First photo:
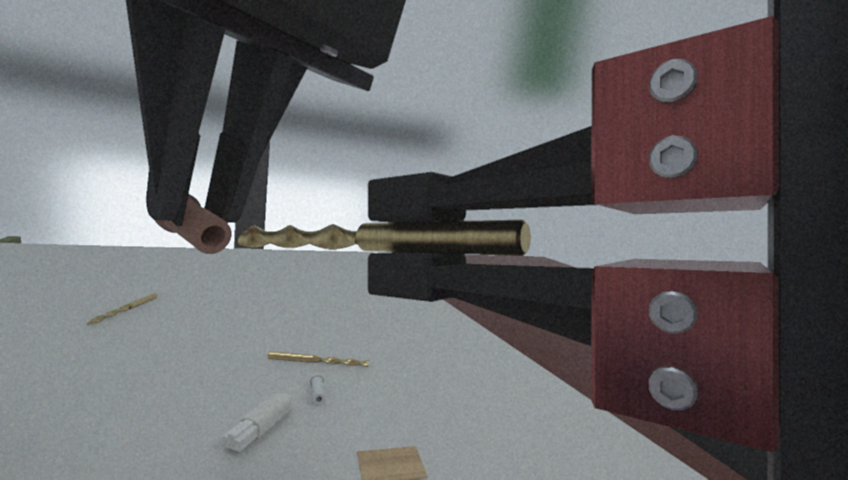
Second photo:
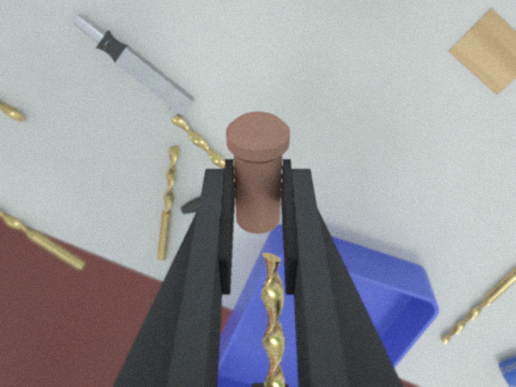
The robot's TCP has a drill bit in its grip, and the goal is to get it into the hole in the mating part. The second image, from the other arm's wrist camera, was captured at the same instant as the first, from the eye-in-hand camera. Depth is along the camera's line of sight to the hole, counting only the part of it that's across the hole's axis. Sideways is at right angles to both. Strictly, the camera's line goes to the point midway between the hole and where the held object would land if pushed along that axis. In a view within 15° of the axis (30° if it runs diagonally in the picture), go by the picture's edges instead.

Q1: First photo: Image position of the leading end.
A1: (245, 236)
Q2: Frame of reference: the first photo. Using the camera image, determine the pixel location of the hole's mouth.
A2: (213, 236)
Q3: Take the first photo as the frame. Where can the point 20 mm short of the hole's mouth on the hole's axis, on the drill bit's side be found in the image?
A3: (247, 260)
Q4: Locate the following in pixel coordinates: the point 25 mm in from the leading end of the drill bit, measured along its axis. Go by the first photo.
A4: (302, 236)
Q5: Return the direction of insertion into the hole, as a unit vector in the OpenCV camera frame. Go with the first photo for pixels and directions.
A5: [-0.76, -0.33, 0.55]
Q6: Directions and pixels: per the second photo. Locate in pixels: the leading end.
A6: (271, 257)
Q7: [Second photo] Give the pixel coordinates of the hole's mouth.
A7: (258, 217)
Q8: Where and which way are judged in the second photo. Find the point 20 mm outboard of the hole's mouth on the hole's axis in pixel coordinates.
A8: (258, 267)
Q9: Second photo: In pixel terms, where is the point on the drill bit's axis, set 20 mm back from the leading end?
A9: (272, 318)
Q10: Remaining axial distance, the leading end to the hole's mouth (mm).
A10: 11 mm
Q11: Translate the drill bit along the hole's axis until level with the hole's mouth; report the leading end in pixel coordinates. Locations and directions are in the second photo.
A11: (272, 228)
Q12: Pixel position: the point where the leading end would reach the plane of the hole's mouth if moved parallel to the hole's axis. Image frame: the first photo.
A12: (227, 224)
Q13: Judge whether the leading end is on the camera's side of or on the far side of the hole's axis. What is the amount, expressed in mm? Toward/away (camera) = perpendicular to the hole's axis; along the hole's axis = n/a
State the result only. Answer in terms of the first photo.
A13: 1 mm to the far side
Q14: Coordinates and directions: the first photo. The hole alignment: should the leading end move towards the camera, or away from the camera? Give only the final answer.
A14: towards
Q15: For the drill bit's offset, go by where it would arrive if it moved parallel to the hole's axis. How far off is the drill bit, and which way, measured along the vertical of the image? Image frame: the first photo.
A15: 5 mm toward the top
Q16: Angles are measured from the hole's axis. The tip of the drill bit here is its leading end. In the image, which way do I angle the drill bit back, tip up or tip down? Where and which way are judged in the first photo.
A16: Tip up
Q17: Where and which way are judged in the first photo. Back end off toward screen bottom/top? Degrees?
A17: Toward screen top, 17°
